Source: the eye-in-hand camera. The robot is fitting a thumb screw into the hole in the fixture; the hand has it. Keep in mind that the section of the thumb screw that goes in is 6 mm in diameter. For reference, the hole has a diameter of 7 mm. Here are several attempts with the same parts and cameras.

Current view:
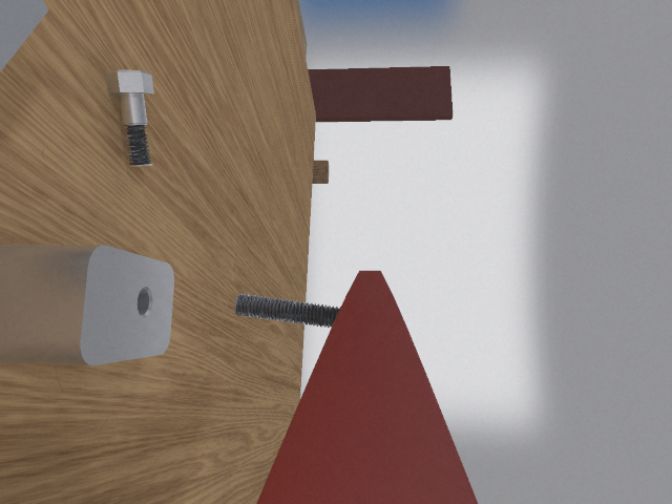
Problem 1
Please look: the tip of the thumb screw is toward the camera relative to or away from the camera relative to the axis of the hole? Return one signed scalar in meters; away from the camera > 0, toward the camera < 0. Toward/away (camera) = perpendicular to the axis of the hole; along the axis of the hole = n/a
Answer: -0.0004

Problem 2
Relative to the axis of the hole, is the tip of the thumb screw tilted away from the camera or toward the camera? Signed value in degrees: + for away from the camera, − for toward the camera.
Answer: 3

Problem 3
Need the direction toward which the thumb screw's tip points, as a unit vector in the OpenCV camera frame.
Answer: [-0.98, -0.11, 0.14]

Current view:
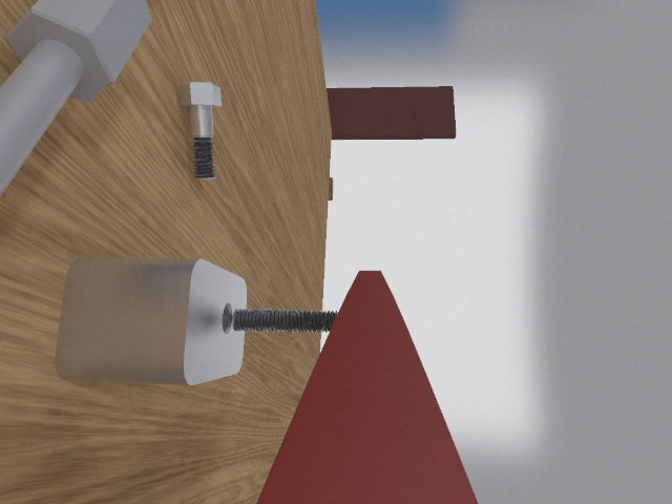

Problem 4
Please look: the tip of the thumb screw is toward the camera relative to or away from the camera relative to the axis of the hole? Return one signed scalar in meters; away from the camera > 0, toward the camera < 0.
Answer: -0.0001

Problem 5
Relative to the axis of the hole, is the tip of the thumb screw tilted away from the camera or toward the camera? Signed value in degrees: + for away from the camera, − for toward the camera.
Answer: 0

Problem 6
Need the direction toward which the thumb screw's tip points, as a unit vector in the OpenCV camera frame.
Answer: [-1.00, -0.01, 0.08]

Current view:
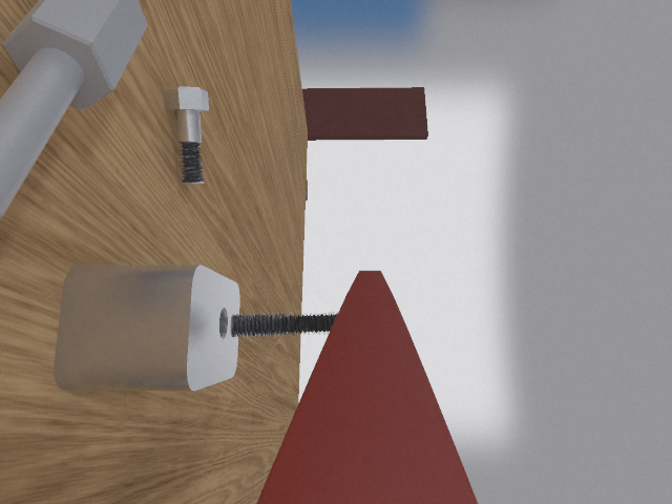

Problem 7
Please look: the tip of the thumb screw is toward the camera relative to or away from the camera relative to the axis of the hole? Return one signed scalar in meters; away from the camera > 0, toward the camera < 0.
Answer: -0.0057

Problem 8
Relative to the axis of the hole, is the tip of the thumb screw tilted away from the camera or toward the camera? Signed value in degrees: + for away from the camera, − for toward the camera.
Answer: -4

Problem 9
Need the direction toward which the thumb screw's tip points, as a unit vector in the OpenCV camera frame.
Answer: [-1.00, 0.02, -0.06]

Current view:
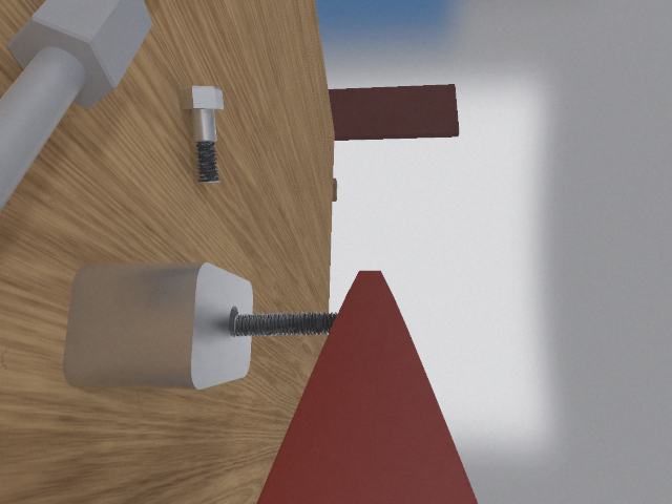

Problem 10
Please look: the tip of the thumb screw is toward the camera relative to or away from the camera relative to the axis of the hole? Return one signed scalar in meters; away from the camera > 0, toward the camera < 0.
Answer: 0.0013

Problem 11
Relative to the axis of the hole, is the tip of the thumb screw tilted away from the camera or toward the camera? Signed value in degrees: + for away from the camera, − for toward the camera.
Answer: 2

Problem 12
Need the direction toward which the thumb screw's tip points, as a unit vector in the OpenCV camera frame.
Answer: [-0.99, 0.04, 0.11]

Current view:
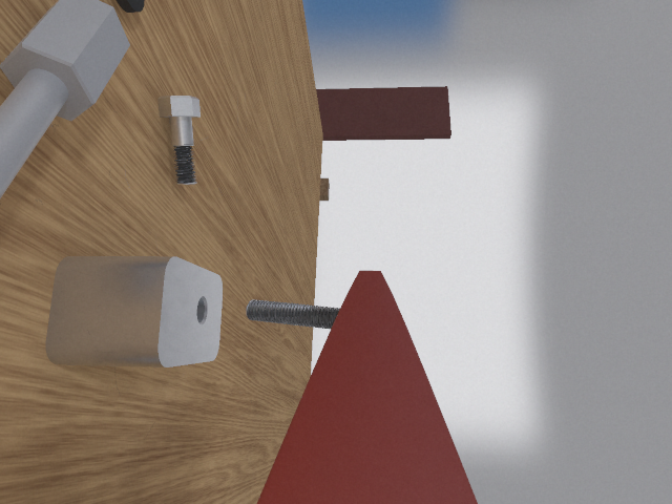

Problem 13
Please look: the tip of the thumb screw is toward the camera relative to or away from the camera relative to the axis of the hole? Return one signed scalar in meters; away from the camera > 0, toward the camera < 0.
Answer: -0.0013

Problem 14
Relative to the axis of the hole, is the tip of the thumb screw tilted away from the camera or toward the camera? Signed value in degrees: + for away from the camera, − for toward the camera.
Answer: 19

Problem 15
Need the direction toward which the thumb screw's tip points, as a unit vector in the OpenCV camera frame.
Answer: [-0.92, -0.04, 0.39]

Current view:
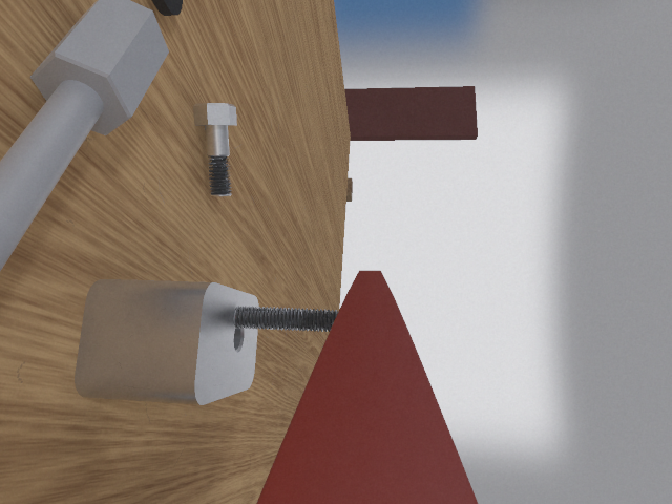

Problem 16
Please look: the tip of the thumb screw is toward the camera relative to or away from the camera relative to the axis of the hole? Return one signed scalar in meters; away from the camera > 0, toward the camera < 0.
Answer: -0.0034

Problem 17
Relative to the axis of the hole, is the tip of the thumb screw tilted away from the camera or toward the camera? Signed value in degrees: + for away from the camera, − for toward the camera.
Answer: 0

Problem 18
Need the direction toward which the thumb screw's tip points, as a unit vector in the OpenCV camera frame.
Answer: [-0.99, -0.02, 0.12]

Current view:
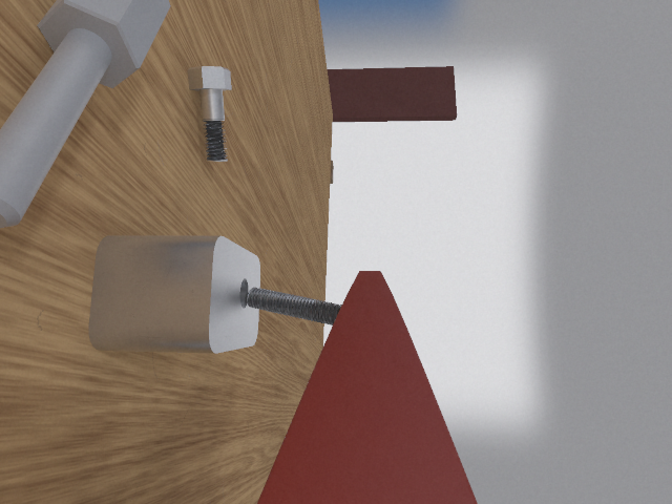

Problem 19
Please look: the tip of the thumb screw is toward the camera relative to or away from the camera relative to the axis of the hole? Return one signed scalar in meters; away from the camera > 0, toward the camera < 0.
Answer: 0.0044

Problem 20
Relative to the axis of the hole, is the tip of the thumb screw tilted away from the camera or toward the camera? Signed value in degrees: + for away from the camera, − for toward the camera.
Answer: 18

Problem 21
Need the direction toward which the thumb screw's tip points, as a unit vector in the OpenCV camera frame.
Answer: [-0.91, -0.14, 0.39]

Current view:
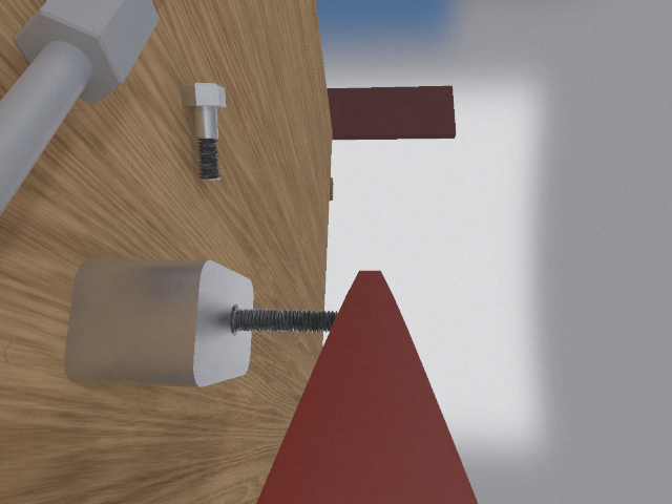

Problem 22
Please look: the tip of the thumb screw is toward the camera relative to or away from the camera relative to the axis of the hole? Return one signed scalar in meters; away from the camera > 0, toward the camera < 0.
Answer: 0.0000

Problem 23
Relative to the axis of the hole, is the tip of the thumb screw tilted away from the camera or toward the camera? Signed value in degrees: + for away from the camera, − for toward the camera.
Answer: 0

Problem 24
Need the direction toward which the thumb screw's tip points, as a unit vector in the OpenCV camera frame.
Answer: [-1.00, -0.01, 0.08]
